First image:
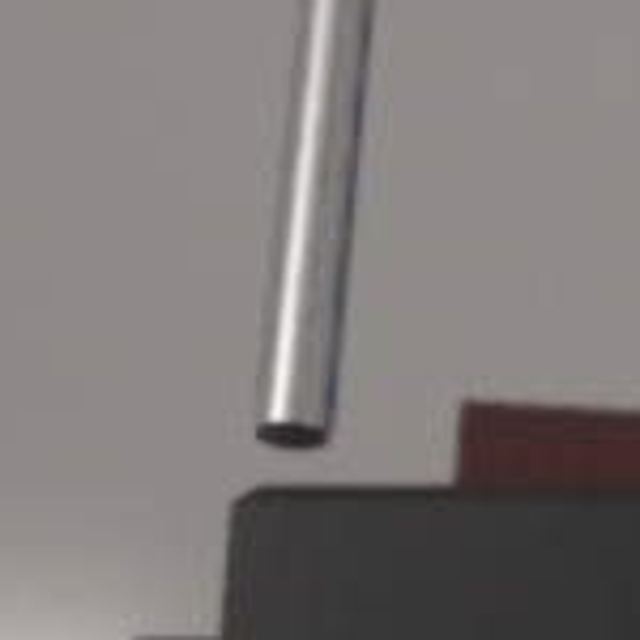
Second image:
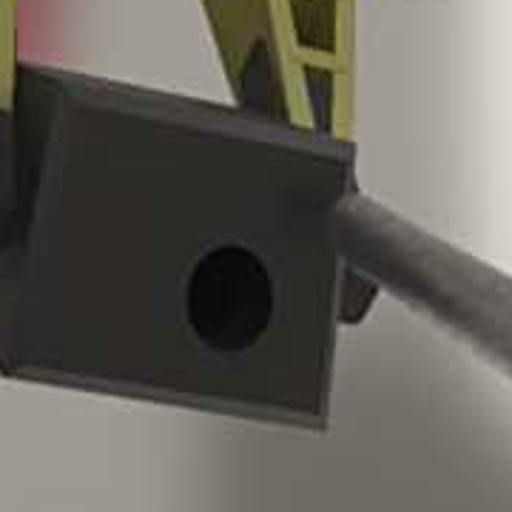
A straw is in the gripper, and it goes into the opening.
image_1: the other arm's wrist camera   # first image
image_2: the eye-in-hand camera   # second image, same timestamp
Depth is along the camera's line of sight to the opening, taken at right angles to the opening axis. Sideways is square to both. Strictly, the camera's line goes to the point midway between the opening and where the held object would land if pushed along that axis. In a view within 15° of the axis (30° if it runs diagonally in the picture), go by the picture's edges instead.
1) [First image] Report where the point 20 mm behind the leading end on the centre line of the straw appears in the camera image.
(317, 182)
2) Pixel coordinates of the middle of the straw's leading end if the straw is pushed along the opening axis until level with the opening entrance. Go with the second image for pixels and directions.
(331, 217)
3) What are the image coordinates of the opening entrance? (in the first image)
(425, 541)
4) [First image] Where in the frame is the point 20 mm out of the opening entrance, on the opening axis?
(435, 282)
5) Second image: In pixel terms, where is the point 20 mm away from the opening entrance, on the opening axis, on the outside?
(325, 367)
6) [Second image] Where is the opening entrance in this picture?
(230, 297)
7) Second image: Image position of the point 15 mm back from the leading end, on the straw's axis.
(438, 280)
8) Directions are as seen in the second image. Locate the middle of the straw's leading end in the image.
(356, 229)
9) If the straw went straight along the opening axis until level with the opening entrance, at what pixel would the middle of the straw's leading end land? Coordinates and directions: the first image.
(285, 508)
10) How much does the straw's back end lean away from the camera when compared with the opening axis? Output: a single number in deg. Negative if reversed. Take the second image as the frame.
-0.4
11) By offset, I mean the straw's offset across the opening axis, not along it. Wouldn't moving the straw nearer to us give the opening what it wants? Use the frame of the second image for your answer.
Yes
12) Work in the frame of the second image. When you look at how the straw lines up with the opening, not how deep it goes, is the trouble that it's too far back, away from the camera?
Yes
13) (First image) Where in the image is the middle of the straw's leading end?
(290, 435)
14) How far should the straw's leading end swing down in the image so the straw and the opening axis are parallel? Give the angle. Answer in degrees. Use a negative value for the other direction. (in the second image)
3.6
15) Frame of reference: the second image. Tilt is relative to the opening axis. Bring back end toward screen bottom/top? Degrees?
Toward screen top, 3.6°
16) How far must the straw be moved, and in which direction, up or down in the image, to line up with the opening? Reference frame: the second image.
10 mm down
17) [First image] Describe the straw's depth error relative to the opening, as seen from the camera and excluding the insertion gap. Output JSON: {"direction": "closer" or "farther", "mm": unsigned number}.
{"direction": "closer", "mm": 7}
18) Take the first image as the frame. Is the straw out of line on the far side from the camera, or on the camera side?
On the camera side, 7 mm.
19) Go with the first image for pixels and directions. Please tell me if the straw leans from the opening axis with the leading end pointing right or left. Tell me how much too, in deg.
1.8° left
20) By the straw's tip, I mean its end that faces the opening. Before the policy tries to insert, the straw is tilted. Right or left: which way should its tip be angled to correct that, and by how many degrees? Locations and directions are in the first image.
Right, 1.8 degrees
